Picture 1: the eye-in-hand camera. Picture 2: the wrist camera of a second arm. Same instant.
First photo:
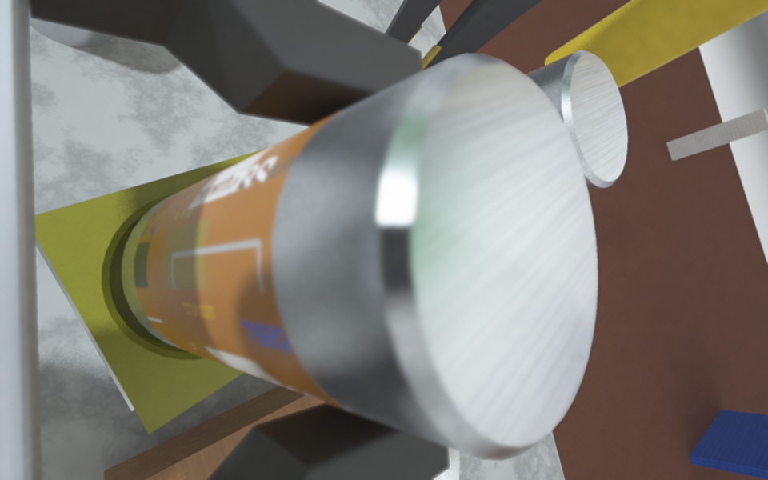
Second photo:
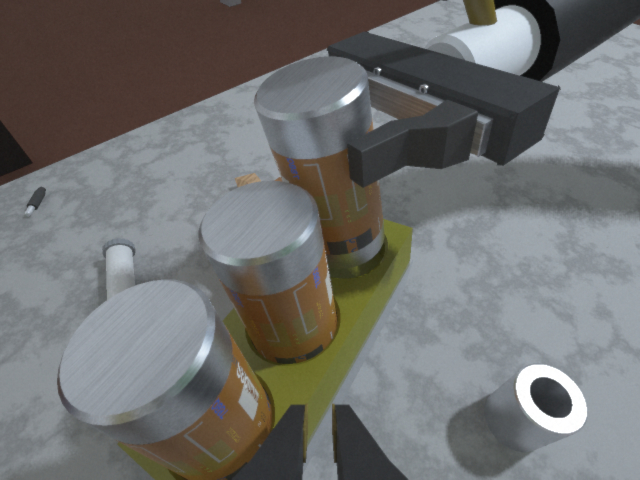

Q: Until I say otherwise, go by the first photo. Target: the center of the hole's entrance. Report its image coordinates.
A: (204, 273)
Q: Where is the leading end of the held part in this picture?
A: (214, 268)
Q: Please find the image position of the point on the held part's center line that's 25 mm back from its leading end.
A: (249, 266)
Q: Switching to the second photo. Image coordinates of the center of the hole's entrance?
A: (345, 245)
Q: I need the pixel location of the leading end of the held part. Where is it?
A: (345, 238)
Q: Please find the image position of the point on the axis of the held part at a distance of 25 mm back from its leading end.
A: (339, 212)
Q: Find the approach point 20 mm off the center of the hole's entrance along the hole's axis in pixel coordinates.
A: (343, 224)
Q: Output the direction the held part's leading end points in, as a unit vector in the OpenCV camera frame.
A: [0.20, 0.63, 0.75]
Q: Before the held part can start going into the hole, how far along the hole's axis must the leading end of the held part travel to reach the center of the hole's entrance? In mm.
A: 9.1 mm
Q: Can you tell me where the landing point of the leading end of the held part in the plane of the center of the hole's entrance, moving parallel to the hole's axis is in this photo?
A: (346, 247)
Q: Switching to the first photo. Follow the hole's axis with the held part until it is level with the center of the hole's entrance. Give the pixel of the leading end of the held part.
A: (206, 269)
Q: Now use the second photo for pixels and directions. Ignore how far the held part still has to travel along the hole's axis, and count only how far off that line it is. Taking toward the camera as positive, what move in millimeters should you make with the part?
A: -1.8 mm
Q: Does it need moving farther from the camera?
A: Yes.
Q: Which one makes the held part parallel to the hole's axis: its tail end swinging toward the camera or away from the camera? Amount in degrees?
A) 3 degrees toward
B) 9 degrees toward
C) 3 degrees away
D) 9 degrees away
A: C
